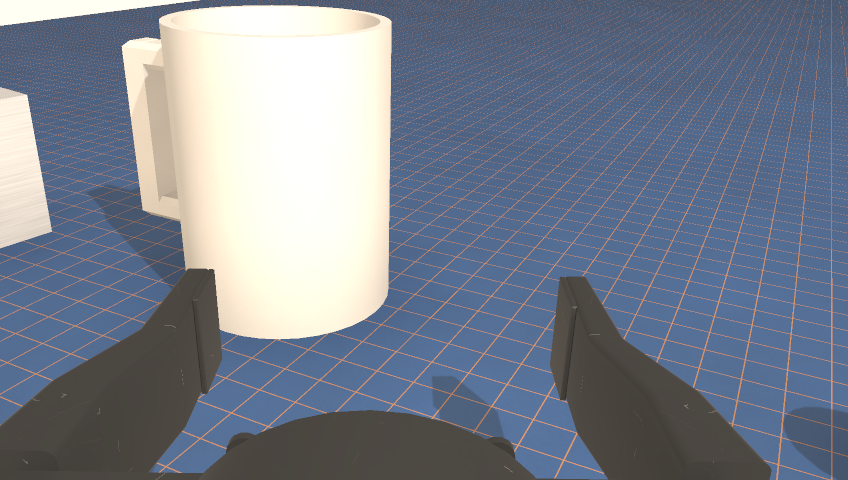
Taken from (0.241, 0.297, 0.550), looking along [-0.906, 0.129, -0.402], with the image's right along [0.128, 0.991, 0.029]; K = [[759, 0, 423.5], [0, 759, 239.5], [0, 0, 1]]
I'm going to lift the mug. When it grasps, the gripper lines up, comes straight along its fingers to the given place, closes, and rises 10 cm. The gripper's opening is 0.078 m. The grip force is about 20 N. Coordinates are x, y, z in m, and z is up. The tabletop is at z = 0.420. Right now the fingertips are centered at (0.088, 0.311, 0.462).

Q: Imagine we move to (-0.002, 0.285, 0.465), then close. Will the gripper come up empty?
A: No.

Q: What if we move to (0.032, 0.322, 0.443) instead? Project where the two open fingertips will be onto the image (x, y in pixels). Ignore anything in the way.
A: (282, 278) and (533, 284)
